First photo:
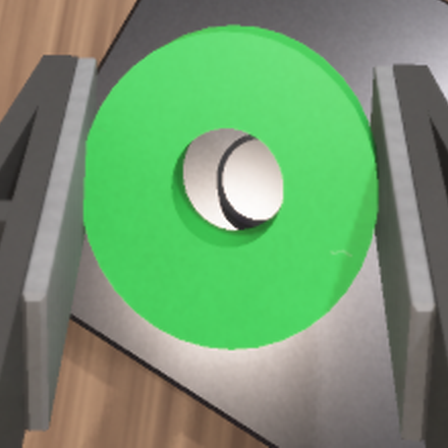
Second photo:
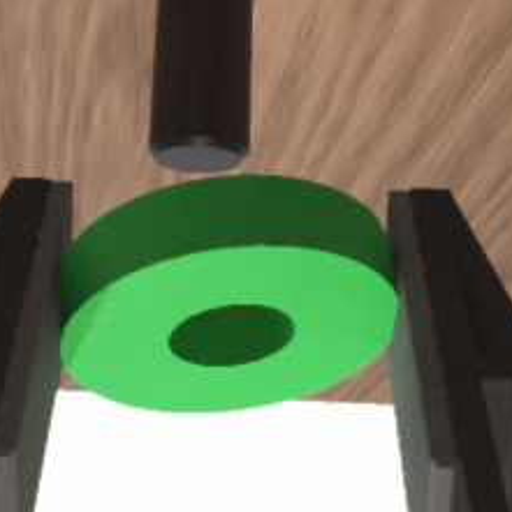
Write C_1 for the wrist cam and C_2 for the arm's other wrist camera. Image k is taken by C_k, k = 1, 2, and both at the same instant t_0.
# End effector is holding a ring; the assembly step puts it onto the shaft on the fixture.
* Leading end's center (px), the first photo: [236, 173]
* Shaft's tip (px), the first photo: [259, 178]
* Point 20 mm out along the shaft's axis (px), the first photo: [264, 166]
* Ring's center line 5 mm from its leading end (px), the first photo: [229, 183]
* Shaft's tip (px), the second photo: [198, 159]
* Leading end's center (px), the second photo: [224, 264]
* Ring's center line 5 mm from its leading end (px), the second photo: [229, 314]
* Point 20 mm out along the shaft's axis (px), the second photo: [189, 376]
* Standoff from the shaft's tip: 10.0 mm
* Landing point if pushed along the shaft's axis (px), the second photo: [227, 160]
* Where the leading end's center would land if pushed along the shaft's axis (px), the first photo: [235, 178]
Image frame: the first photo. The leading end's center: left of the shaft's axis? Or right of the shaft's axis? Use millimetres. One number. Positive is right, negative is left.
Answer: -2.8
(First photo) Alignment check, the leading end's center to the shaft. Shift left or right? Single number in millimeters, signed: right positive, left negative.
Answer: 2.8
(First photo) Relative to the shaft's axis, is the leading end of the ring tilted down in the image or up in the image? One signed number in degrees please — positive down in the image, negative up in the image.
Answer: -15
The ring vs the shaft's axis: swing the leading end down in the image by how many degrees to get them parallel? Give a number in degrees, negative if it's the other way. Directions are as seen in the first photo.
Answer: 15
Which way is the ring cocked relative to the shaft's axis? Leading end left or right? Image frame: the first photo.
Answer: Right
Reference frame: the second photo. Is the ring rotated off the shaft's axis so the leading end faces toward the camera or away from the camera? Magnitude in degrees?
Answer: 15° away
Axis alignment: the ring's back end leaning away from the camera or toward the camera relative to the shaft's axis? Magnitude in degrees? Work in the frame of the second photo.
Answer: 15° toward
